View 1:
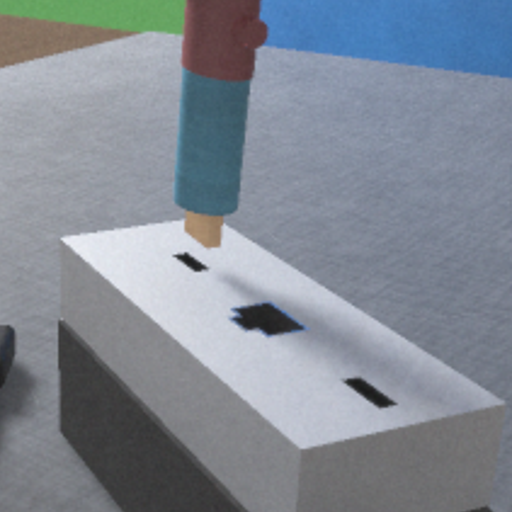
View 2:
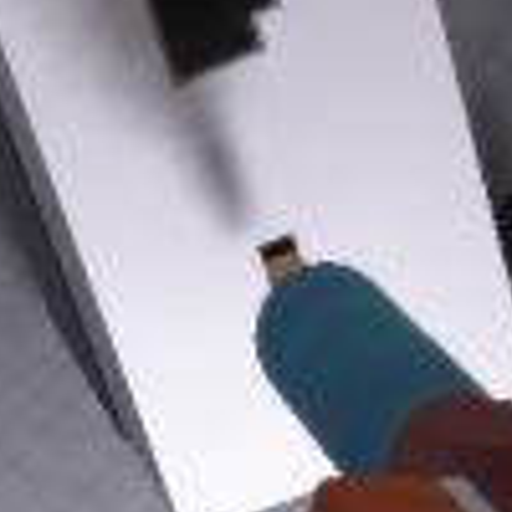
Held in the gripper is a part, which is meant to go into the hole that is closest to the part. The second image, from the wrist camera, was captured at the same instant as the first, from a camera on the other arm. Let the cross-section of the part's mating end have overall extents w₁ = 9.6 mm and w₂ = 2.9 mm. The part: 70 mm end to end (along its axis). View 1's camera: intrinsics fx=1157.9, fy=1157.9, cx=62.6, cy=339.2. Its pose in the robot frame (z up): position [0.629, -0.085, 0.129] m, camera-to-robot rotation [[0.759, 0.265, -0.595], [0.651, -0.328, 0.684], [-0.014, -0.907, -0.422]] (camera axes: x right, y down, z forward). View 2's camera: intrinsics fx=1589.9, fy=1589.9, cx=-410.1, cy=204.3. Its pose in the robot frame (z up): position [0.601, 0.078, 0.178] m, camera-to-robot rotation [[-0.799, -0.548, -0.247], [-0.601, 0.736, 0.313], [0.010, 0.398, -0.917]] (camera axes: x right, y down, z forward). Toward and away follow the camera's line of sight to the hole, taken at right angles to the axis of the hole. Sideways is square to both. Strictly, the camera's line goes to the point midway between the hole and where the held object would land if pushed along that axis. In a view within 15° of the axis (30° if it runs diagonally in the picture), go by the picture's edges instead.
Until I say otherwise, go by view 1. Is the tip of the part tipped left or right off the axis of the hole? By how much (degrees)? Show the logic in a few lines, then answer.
Tip at [202, 239]
30 mm back along its center line: [215, 84]
If it were straight, that would be at [208, 83]
The difference has a component of 7.3 px right
At about 5.57 px/mm, that's 7.3 / 5.57 = 1.3 mm
Its rear end leans asin(1.3 / 30) = 2° that way, so its tip points left
So: Left, 2 degrees

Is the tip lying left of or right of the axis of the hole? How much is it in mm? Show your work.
Tip at [202, 239], hole at [190, 262]
Gap along the axis ≈ 5.1 mm
Pushed straight in, it lands at [201, 263]
Its miss has a component of 10.3 px right
Scale that way ≈ 5.17 px/mm
Offset = 10.3 / 5.17 = 2.0 mm
So: Right, 2.0 mm

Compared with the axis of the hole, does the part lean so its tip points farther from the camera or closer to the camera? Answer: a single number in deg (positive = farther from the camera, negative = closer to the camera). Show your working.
If it were straight, the part would be seen about 70° from end-on
It's seen about 69° from end-on
Its rear end leans 70 - 69 = 1° closer to the camera, so its tip points farther from the camera
So: 1

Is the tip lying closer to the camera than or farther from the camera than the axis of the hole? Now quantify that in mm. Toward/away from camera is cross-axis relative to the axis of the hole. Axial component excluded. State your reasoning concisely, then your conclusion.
View 1: tip at [202, 239], hole at [190, 262]
View 2: tip at [292, 300], hole at [289, 284]
Let g be the gap along the axis, d the offset away from view 1's camera, and s the offset to the right in view 1
s ≈ 2.0 mm
In view 1 it looks 4.4 mm out along the axis: 0.93 g + 0.36 d = 4.4
In view 2 it looks -0.8 mm across the axis (right is positive): -0.75 d - 0.66 s = -0.8
Solving: g = 5.0 mm, d = -0.7 mm
So: Closer, 0.7 mm

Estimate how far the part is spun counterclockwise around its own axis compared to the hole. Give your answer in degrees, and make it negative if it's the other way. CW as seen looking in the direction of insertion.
0
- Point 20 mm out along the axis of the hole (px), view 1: [194, 162]
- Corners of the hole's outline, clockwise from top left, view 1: [171, 254], [187, 252], [210, 269], [194, 272]
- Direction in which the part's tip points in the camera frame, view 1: [-0.03, 0.89, 0.45]
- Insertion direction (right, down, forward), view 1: [0.01, 0.91, 0.42]
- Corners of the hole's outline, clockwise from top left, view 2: [256, 246], [292, 232], [320, 320], [285, 334]
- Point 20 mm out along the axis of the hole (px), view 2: [391, 393]
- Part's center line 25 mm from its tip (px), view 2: [418, 443]
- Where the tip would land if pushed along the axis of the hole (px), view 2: [269, 275]

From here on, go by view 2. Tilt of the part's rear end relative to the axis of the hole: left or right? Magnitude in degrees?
Left, 1 degree
